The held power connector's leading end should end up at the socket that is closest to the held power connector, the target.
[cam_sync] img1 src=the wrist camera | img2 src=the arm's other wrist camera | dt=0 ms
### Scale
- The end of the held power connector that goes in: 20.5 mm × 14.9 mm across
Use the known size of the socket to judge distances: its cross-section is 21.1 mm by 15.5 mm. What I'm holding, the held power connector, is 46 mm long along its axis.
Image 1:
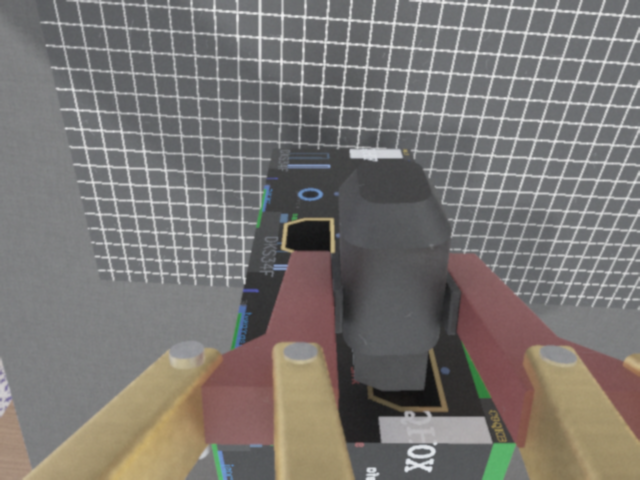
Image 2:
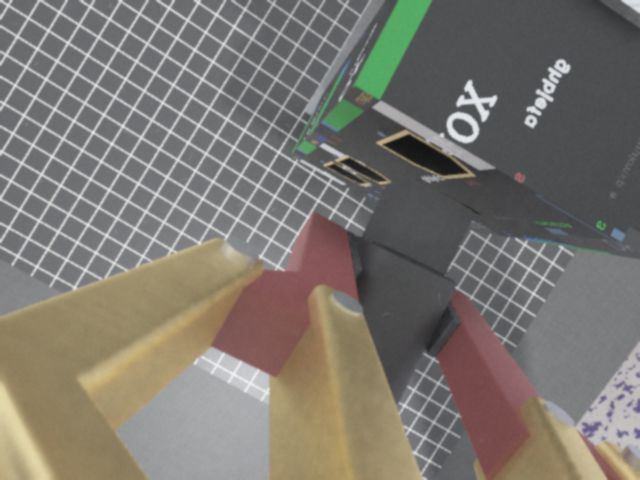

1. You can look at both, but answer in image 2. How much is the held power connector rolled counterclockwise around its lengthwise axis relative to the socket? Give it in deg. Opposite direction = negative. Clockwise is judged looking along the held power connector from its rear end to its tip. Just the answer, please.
0
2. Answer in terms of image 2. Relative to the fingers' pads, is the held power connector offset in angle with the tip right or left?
Left
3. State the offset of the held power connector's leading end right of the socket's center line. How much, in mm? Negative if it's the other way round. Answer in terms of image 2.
5
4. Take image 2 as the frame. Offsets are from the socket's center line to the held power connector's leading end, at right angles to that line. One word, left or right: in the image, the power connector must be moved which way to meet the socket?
left
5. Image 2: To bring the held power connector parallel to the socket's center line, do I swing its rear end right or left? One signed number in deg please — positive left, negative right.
2
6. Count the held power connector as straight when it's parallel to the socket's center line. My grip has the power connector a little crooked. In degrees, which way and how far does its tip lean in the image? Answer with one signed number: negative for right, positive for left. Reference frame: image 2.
2°
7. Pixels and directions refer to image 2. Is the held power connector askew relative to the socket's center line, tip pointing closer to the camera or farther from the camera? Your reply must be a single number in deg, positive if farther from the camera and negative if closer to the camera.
-1
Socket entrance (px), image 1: (402, 371)
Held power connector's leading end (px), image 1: (384, 356)
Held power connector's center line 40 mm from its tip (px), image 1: (391, 210)
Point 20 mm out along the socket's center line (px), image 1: (410, 310)
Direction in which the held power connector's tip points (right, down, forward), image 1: [0.04, 0.83, 0.56]
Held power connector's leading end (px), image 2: (431, 196)
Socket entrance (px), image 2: (424, 157)
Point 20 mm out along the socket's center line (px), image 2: (380, 240)
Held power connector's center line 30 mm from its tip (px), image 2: (369, 323)
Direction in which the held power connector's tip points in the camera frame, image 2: [0.43, -0.90, -0.02]
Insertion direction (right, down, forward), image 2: [0.47, -0.88, -0.02]
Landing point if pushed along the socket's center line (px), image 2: (446, 168)
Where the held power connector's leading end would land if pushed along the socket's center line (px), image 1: (382, 375)
